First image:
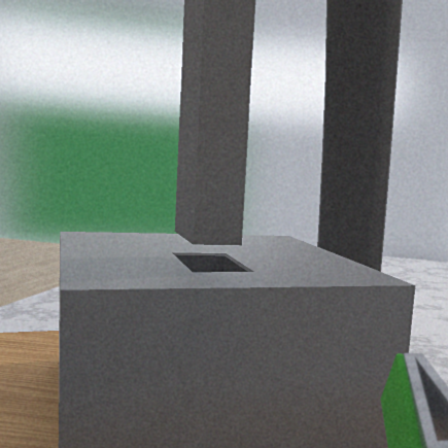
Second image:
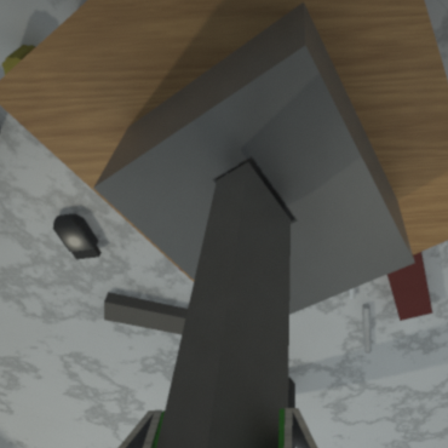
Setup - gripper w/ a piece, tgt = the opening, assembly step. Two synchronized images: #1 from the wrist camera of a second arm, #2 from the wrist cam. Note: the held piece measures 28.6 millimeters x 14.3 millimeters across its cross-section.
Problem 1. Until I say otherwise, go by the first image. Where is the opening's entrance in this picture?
(210, 261)

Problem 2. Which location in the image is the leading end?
(206, 238)

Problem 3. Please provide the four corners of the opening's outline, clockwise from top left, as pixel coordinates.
(174, 253), (224, 253), (251, 271), (194, 271)

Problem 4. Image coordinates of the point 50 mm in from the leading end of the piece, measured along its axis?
(214, 70)

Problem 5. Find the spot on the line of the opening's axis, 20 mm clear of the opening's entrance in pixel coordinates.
(213, 198)

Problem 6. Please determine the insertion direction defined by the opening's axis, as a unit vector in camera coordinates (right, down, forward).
[-0.07, 0.99, 0.14]

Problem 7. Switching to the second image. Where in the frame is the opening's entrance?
(257, 200)

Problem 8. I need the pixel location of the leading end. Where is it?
(255, 201)

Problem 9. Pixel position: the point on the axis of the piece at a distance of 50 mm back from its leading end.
(245, 292)

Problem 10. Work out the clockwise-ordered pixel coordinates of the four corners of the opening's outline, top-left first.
(215, 179), (251, 158), (295, 219), (262, 236)

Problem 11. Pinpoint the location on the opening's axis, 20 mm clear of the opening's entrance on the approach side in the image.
(253, 230)

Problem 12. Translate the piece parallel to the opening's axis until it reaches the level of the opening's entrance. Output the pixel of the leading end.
(256, 189)

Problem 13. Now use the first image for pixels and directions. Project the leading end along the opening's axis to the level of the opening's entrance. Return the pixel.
(205, 264)

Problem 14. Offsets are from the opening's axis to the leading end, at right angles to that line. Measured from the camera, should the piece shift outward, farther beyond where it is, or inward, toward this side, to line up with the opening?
Outward

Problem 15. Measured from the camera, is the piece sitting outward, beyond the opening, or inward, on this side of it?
Inward

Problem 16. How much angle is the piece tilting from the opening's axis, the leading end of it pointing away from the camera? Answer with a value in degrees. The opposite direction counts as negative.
0

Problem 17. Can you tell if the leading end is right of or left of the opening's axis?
Left

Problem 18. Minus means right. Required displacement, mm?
-1.7 mm
